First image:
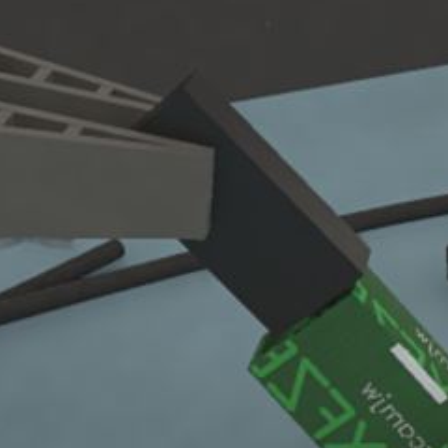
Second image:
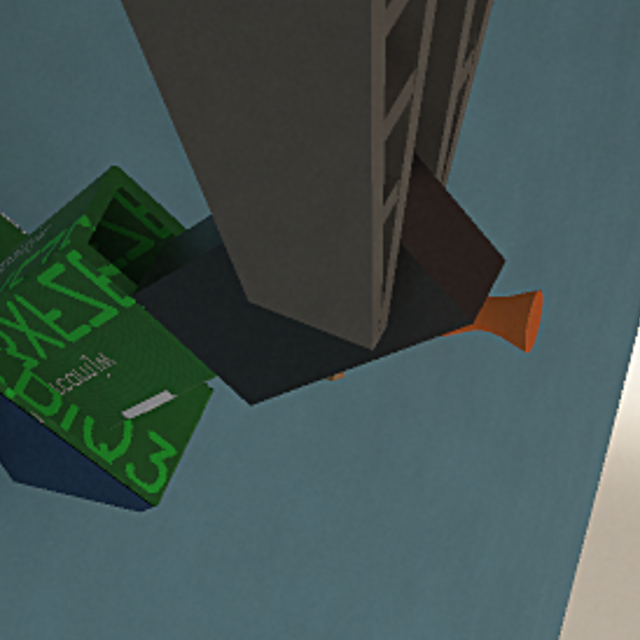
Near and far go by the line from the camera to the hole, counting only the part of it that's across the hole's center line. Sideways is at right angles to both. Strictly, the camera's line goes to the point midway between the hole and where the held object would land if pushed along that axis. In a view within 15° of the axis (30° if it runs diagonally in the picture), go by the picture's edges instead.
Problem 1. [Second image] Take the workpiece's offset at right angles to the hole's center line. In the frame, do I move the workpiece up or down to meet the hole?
up
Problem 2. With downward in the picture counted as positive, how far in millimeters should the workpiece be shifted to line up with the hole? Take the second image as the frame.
-9 mm
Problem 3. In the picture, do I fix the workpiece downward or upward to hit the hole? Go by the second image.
Fix it upward in the picture.
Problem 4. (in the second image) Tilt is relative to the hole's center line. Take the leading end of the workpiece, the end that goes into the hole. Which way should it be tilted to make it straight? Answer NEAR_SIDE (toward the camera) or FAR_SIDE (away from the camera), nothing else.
NEAR_SIDE
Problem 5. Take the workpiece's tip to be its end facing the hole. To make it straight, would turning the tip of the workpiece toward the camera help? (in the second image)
Yes
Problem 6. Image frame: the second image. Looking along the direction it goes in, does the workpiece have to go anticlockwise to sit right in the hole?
Yes
